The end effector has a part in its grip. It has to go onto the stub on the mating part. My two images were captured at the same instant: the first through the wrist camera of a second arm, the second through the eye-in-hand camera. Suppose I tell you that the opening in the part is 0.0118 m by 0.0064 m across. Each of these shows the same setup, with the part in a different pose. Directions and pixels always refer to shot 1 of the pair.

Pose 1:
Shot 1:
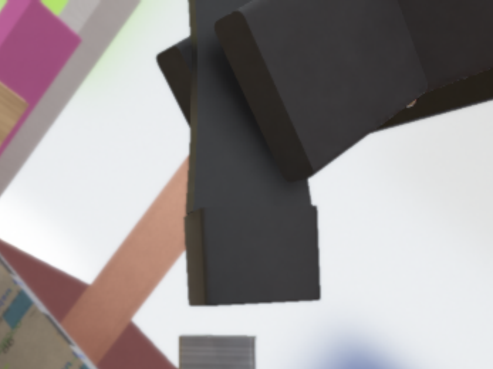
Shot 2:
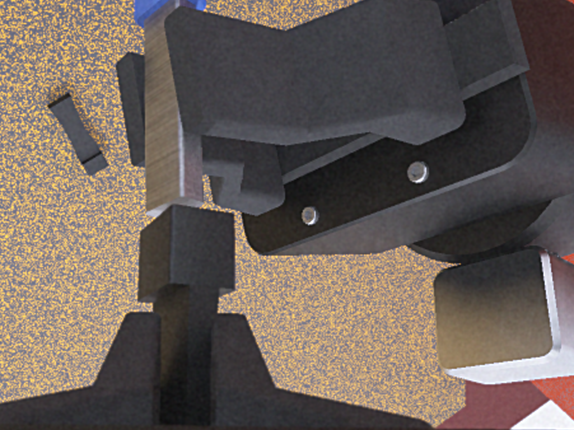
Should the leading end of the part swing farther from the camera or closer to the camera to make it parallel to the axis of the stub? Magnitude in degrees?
0.1° farther

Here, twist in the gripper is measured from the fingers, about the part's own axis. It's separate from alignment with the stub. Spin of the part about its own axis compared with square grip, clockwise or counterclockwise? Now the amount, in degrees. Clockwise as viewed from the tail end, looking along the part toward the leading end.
21.8° clockwise

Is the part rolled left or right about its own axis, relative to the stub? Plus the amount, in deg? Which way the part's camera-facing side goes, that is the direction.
19.5° right
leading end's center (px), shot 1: [252, 303]
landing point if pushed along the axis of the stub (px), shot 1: [252, 335]

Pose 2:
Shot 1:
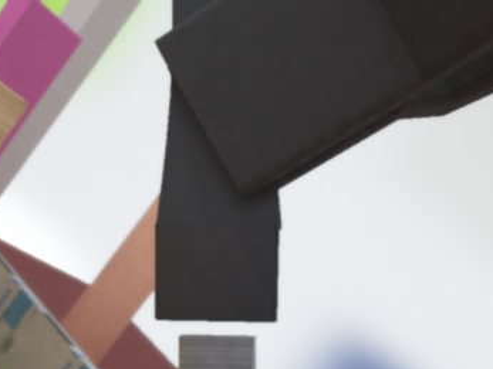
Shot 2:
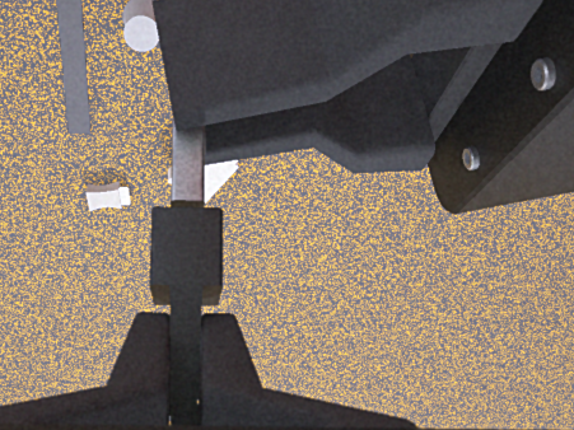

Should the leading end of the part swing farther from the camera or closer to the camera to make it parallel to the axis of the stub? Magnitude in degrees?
0.0°

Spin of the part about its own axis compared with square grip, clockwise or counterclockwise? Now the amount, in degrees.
0.0°

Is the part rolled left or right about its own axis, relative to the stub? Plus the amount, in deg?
0.0°
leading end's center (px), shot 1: [218, 320]
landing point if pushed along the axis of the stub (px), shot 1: [218, 335]

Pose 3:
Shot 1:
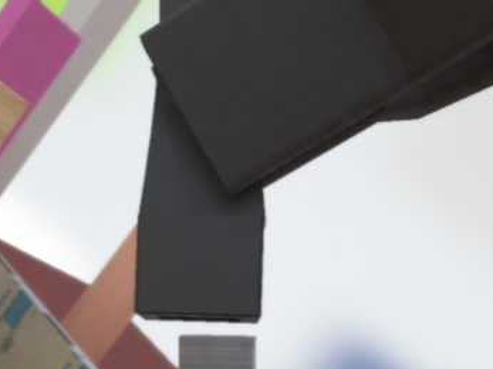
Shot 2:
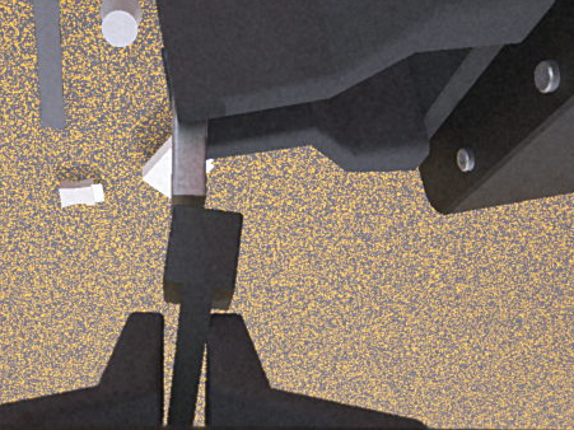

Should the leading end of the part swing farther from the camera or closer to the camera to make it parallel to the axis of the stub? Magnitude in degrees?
6.8° farther

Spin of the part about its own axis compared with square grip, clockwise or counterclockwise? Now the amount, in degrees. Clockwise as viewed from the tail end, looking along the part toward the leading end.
0.0°

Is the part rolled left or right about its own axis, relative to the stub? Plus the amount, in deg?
3.1° right
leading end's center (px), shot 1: [199, 319]
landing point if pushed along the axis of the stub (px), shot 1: [199, 336]
